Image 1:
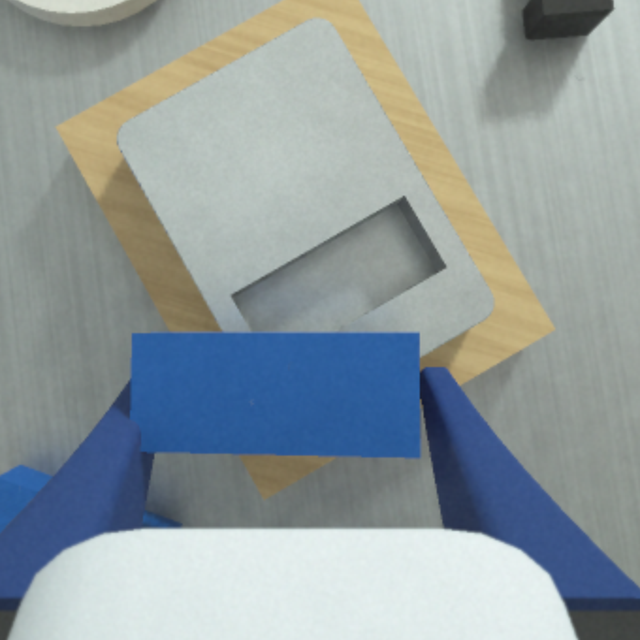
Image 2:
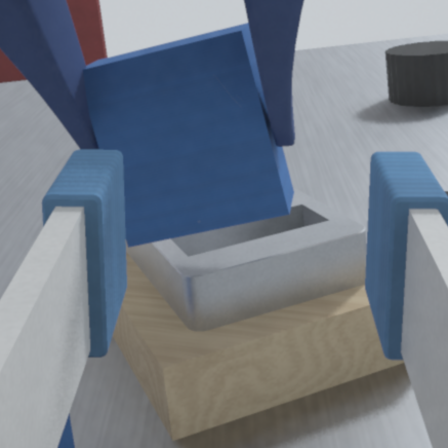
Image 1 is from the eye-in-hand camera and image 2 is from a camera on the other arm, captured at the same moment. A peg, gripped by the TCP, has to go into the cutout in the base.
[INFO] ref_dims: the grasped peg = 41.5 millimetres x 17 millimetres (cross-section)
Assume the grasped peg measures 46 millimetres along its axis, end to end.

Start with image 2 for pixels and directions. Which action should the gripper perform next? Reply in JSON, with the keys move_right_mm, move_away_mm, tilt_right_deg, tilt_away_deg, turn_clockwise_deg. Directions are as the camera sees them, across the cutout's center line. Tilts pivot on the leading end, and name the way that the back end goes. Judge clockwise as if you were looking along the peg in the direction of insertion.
{"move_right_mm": 9.2, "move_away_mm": 17.4, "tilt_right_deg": 8, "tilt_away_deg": -2, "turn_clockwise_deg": -30}
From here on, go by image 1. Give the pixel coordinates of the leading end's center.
(311, 376)
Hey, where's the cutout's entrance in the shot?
(338, 281)
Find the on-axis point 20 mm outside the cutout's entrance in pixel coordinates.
(344, 276)
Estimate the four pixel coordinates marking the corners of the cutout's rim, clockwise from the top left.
(230, 295), (404, 195), (447, 267), (271, 368)
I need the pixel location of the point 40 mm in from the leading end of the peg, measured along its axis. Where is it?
(278, 390)
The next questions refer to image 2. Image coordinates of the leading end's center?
(213, 219)
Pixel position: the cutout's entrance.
(248, 228)
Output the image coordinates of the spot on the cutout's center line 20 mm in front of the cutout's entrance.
(241, 159)
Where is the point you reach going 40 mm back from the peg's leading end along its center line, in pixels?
(171, 68)
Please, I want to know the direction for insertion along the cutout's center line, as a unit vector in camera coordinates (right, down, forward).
[0.11, 0.98, 0.18]
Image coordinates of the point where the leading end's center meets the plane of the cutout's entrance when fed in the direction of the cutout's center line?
(217, 256)
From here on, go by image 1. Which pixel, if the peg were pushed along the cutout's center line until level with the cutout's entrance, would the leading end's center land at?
(310, 373)
